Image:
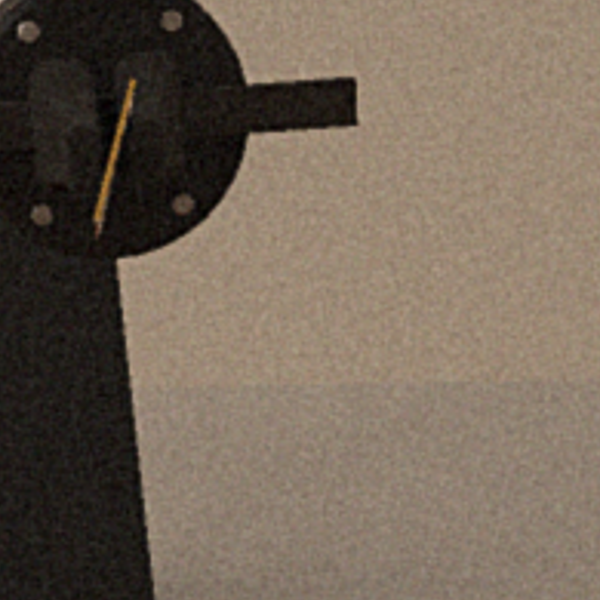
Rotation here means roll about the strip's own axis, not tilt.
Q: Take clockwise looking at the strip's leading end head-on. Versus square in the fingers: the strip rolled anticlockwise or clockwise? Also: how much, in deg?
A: 19° clockwise
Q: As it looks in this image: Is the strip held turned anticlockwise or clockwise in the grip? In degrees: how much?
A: 19° clockwise
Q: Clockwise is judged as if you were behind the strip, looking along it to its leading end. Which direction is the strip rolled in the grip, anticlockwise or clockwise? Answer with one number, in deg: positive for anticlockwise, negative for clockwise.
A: 19
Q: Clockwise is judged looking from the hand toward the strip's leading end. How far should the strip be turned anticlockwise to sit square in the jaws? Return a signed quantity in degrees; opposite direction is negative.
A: -19
